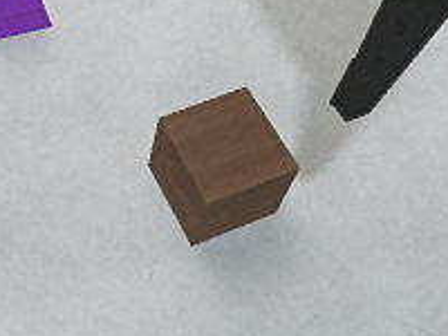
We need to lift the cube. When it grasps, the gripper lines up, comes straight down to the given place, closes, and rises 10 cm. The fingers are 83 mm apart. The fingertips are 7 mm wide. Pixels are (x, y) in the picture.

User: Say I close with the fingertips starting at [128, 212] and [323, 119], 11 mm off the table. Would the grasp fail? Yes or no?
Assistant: No
